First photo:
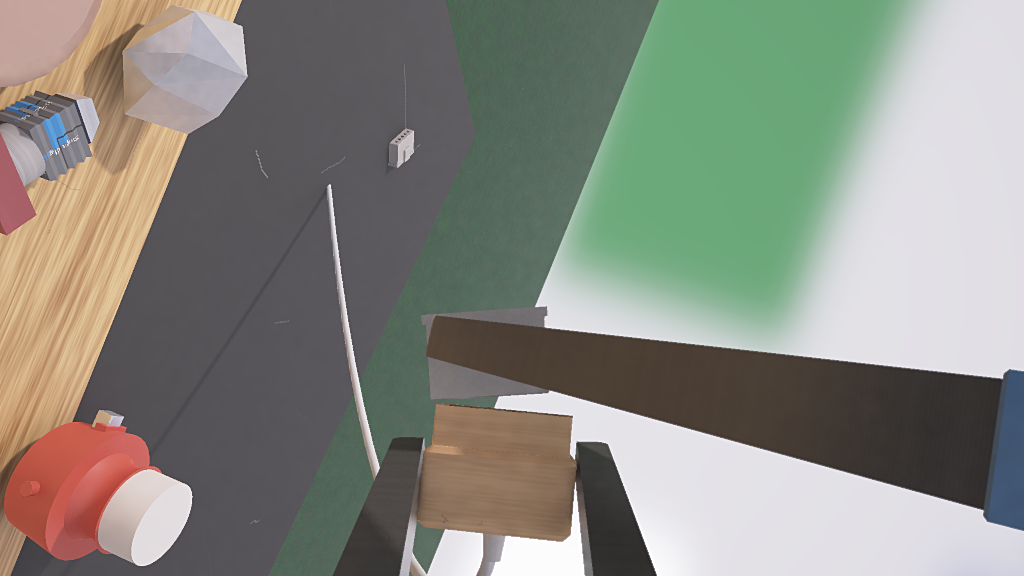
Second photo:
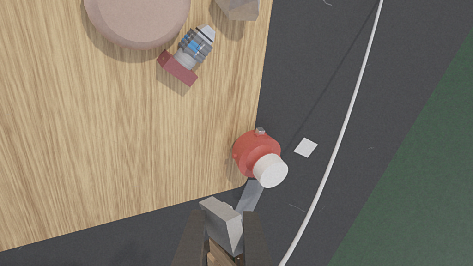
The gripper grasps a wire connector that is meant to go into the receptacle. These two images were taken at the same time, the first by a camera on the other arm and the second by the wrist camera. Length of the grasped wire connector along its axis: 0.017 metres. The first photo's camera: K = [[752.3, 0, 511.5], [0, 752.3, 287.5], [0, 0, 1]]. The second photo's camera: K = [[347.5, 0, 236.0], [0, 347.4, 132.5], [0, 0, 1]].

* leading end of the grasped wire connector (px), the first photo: (491, 395)
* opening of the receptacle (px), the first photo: (505, 410)
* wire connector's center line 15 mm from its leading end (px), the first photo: (486, 322)
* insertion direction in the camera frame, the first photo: [-0.09, 0.99, -0.12]
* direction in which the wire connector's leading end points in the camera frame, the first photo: [0.07, 1.00, -0.04]
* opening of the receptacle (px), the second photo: (233, 250)
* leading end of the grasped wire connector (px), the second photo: (226, 242)
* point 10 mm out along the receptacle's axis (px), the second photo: (232, 231)
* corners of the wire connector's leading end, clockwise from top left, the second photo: (208, 235), (220, 229), (247, 250), (233, 258)
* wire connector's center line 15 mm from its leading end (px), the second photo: (219, 212)
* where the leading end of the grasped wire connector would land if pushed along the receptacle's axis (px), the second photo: (226, 247)
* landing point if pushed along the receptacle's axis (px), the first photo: (490, 408)
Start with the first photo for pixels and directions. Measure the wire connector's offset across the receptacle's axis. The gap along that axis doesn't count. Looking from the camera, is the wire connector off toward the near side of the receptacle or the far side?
Near side
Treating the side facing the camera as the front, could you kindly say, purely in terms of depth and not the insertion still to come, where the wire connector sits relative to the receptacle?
In front of it
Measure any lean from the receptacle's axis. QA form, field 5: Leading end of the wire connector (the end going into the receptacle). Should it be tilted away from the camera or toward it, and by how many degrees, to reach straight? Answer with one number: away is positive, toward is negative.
-5°
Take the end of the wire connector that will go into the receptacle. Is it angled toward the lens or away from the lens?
Away from the lens
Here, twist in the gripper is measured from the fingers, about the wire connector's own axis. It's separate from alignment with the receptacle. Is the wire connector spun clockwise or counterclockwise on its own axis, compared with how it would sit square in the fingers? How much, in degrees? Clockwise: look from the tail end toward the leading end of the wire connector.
counterclockwise, 31 degrees
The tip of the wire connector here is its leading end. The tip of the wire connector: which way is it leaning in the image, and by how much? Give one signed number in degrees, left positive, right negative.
-9°
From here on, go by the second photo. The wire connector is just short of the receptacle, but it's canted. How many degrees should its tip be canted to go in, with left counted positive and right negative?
+9°
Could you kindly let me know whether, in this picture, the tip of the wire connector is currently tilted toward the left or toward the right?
The tip is tilted toward the right.
